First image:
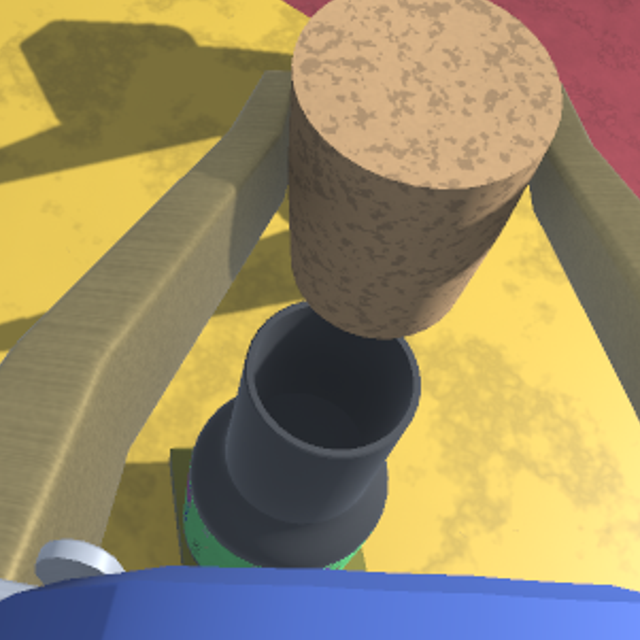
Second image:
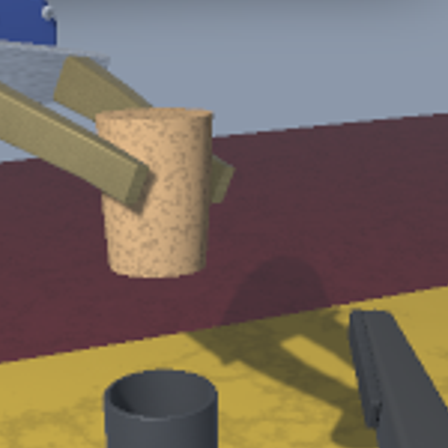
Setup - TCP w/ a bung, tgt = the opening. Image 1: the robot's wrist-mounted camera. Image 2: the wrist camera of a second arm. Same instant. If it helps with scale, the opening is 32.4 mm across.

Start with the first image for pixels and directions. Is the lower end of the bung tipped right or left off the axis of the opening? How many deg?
4° right
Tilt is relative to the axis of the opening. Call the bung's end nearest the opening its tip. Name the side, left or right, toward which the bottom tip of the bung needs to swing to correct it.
left
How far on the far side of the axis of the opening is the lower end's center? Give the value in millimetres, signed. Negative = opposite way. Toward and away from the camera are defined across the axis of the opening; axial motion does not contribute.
0.6
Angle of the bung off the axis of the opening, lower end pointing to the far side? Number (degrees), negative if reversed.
4
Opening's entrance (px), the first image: (334, 374)
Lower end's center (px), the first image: (378, 259)
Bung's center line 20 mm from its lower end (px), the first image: (398, 190)
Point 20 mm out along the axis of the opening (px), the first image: (354, 328)
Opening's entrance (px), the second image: (160, 392)
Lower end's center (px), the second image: (158, 265)
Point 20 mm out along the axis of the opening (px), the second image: (157, 333)
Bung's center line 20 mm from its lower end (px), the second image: (156, 199)
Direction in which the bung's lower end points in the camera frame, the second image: [0.02, 0.97, 0.24]
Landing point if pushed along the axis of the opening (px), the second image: (163, 392)
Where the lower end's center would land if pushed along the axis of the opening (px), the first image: (331, 370)
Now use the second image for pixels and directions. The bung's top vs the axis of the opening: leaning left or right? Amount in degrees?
1° right
